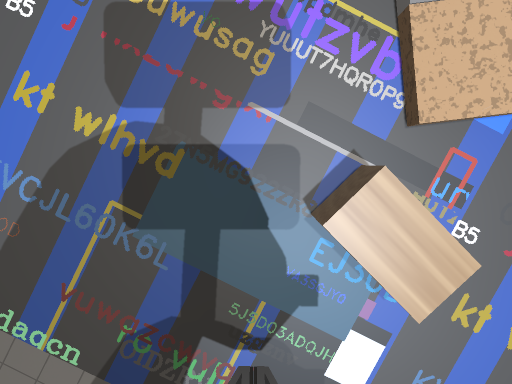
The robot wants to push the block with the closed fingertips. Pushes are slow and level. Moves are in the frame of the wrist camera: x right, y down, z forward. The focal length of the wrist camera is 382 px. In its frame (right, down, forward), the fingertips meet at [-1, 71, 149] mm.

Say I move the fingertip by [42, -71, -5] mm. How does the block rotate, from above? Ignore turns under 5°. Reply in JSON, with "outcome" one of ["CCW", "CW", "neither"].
{"outcome": "CW"}

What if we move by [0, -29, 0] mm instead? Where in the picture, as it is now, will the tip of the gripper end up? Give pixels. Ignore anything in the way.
[253, 300]
